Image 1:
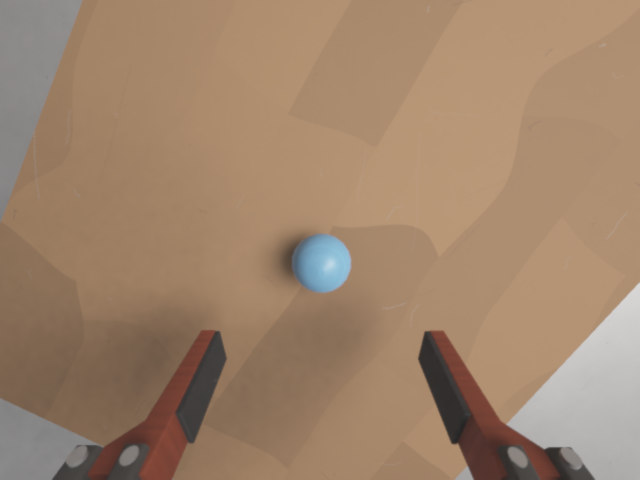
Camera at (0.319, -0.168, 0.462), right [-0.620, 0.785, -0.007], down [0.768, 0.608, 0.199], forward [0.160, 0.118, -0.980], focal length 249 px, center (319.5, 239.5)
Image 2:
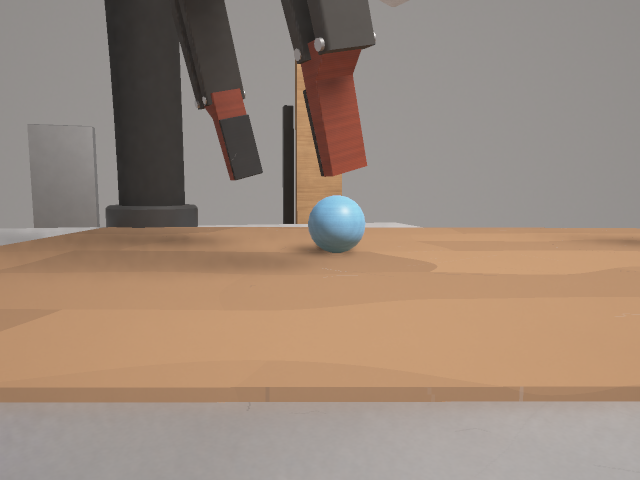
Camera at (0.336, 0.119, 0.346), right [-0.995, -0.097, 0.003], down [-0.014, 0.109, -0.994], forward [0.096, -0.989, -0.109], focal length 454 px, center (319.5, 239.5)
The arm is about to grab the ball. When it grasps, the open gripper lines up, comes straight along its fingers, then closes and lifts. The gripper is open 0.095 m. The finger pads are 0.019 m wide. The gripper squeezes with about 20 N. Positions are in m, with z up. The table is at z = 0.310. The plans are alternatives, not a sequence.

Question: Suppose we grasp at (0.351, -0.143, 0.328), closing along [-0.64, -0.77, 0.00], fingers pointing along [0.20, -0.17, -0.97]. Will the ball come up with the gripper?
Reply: Yes

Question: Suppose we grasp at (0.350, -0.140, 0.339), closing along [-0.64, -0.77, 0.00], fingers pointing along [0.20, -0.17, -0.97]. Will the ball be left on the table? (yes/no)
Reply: yes

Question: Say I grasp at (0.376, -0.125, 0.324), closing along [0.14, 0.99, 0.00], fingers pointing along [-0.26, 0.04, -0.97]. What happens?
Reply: A finger catches its edge, and pushes it aside.

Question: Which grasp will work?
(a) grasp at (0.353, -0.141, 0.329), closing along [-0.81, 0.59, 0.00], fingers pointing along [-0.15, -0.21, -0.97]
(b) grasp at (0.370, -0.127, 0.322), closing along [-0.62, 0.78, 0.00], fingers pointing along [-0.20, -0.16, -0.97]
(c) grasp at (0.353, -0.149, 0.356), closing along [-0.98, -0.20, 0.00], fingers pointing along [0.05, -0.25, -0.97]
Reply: (a)
